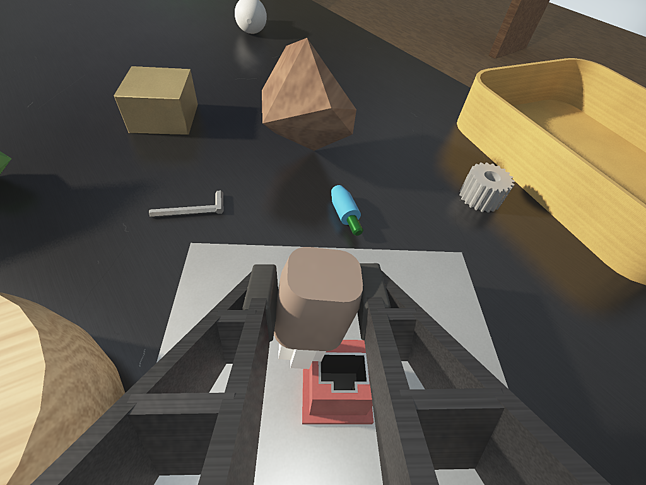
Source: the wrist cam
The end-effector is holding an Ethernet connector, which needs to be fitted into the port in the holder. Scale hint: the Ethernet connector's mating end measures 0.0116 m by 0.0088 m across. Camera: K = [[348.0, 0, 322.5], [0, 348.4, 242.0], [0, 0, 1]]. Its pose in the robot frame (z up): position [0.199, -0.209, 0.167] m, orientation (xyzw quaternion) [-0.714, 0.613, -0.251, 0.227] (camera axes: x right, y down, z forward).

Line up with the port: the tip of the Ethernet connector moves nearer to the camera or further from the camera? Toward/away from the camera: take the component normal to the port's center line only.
nearer
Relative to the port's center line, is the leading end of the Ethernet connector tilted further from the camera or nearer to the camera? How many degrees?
nearer, 2 degrees
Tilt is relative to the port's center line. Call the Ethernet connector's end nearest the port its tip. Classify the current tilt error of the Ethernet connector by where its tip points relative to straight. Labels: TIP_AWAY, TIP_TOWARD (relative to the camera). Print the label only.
TIP_TOWARD
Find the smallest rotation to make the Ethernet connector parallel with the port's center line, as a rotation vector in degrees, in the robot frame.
[-6, -2, 0]
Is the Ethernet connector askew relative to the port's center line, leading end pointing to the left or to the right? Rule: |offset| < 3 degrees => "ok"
left
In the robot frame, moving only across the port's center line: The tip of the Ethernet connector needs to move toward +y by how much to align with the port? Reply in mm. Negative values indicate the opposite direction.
-12.4
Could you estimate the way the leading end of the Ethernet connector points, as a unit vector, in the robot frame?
[-0.04, 0.10, -0.99]
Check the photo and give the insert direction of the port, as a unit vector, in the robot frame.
[0.00, 0.00, -1.00]
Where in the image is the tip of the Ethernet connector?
[300, 348]
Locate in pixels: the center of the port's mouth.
[343, 367]
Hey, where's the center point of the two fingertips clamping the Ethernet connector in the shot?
[316, 280]
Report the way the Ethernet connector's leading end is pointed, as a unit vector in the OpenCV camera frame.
[-0.19, 0.64, 0.75]
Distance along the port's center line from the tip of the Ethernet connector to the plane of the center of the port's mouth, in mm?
1.7 mm
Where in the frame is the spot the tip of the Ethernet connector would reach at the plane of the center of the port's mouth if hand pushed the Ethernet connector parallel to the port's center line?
[299, 351]
